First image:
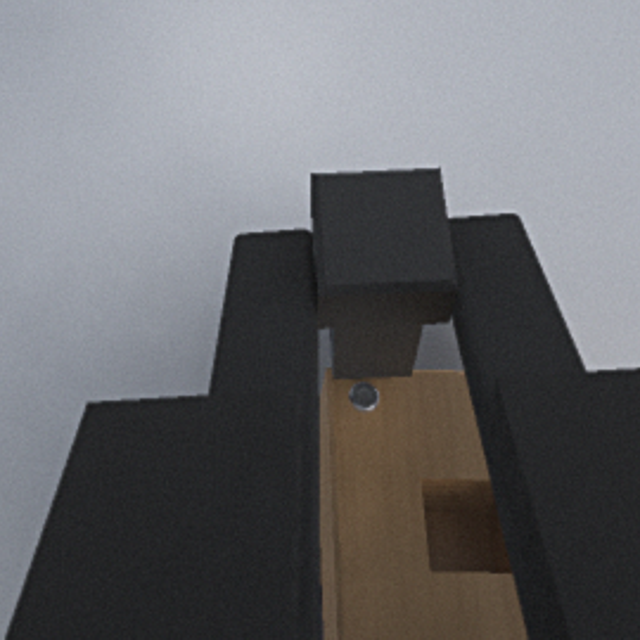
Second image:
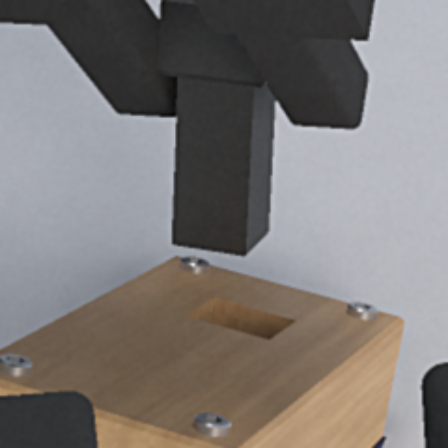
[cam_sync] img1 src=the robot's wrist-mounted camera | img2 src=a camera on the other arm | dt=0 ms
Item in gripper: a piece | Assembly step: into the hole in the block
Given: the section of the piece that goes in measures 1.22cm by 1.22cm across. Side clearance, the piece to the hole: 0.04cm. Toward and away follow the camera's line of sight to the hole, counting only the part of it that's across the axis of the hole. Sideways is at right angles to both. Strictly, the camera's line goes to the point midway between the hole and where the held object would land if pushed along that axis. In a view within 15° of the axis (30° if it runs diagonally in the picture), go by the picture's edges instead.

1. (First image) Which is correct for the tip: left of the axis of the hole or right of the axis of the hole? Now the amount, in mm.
Left, 23.5 mm

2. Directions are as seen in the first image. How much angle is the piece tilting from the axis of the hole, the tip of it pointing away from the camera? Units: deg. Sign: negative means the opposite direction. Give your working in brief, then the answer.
If it were straight, the piece would be seen about 28° from end-on
It's seen about 20° from end-on
Its tail end leans 28 - 20 = 8° towards the camera, so its tip points away from the camera
Answer: 8

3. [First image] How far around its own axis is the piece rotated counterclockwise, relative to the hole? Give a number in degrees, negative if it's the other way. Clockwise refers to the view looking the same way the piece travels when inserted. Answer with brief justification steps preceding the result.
Across its tip, its midline runs from (330, 342) to (407, 339)
Matched to the hole, that would run from (330, 341) to (407, 340)
So it's rolled about 2° counterclockwise
Answer: 2

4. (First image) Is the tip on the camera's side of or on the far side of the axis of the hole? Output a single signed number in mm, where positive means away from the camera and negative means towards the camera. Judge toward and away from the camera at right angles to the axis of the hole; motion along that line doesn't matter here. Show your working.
The first image: tip at (368, 340), hole at (469, 524)
The second image: tip at (220, 239), hole at (241, 318)
Let g be the gap along the axis, d the offset away from the first image's camera, and s the offset to the right in the first image
s ≈ -23.5 mm
In the first image it looks 13.5 mm out along the axis: 0.38 g + 0.91 d + 0.18 s = 13.5
In the second image it looks 11.5 mm out along the axis: 0.96 g + 0.21 d - 0.19 s = 11.5
Solving: g = 3.4 mm, d = 18.1 mm
Answer: 18.1

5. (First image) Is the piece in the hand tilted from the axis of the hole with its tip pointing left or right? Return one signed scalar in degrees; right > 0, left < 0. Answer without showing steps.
2

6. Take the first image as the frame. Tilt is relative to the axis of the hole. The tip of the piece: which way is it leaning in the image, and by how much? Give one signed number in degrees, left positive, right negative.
-2°
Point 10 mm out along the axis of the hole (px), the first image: (484, 499)
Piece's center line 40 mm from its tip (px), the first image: (381, 228)
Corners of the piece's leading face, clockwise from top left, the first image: (327, 305), (402, 302), (411, 377), (332, 380)
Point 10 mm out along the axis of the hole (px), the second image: (253, 252)
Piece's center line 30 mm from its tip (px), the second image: (228, 55)
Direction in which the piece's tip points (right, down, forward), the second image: [-0.02, 0.97, 0.25]
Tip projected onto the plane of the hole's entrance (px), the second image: (216, 260)
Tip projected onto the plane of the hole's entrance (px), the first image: (365, 350)
